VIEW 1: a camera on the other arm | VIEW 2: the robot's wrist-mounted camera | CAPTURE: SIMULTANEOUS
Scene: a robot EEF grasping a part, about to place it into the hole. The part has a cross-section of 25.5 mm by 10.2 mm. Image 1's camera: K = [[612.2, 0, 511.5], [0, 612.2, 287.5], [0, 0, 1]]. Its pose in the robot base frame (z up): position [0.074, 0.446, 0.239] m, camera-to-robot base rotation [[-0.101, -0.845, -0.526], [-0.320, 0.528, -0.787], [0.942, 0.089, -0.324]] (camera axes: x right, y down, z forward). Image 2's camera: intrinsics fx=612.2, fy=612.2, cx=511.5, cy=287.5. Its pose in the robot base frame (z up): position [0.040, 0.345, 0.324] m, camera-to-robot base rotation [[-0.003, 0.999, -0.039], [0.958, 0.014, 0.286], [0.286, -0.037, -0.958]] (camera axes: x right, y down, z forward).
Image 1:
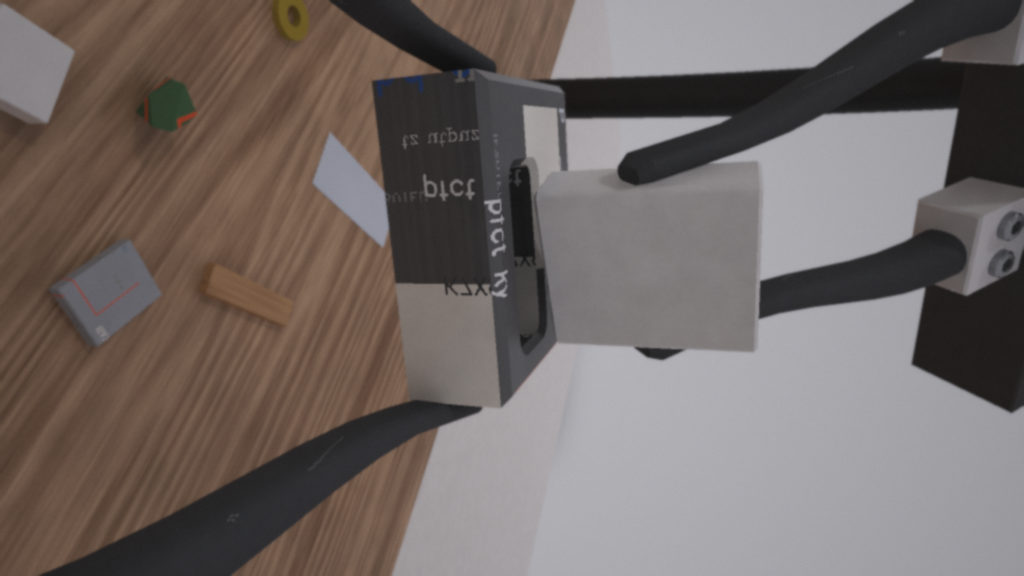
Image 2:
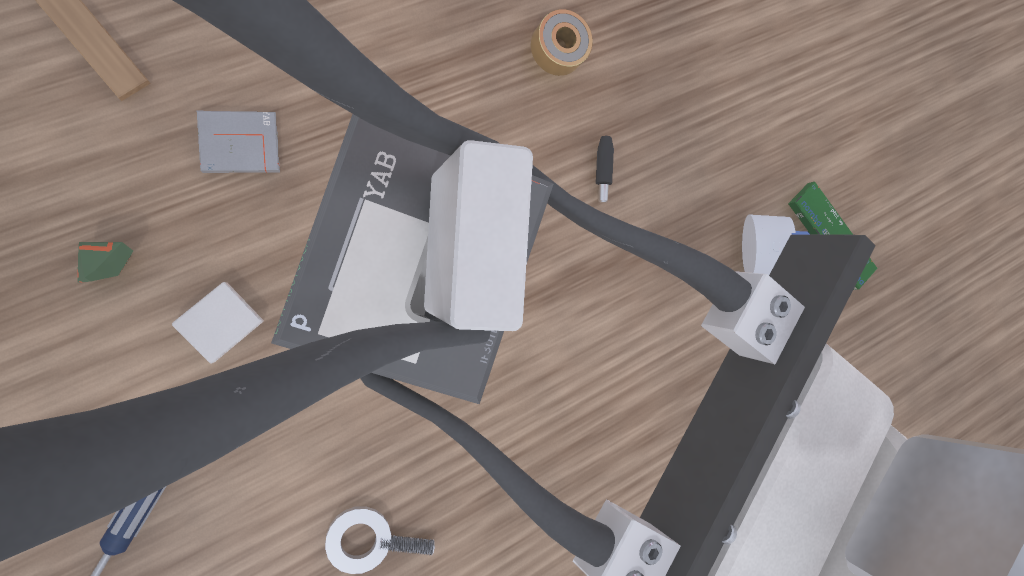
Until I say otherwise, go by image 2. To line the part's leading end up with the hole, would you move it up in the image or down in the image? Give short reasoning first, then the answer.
Leading end at (455, 244), hole at (461, 253)
Gap along the axis ≈ 3.0 mm
Pushed straight in, it lands at (452, 244)
Its miss has a component of 9.0 px up in the image
Scale that way ≈ 5.34 px/mm
Offset = 9.0 / 5.34 = 1.7 mm
Answer: down
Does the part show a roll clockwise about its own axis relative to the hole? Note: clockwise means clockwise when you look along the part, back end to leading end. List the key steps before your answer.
Across its leading end, its midline runs from (451, 311) to (459, 176)
Matched to the hole, that would run from (433, 308) to (477, 181)
So it's rolled about 16° counterclockwise
Answer: no
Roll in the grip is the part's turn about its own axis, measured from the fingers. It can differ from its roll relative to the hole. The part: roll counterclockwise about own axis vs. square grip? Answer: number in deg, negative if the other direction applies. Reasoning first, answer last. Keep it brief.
Across its leading end, its midline runs from (451, 311) to (459, 176)
Square in the fingers, that would run from (451, 311) to (459, 176)
So it's rolled about 0°
Answer: 0
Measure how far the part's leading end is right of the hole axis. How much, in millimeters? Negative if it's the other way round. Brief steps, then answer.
Leading end at (455, 244), hole at (461, 253)
Gap along the axis ≈ 3.0 mm
Pushed straight in, it lands at (452, 244)
Its miss has a component of 8.5 px left
Scale that way ≈ 5.27 px/mm
Offset = 8.5 / 5.27 = 1.6 mm
Answer: -1.6
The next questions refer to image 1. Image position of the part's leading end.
(552, 259)
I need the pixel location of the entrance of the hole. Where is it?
(529, 255)
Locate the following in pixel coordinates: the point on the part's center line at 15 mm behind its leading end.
(651, 259)
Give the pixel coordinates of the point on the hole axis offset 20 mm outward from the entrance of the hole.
(664, 255)
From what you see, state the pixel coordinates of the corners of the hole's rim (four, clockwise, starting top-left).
(510, 167), (536, 163), (546, 328), (523, 352)
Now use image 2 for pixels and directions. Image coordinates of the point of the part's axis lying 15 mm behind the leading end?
(471, 241)
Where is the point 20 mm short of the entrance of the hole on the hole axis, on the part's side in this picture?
(484, 251)
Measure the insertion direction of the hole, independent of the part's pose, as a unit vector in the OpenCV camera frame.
[-0.26, -0.04, 0.96]
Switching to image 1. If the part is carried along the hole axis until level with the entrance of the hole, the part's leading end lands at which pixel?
(534, 259)
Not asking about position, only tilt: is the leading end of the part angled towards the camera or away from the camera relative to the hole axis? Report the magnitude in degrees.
0°
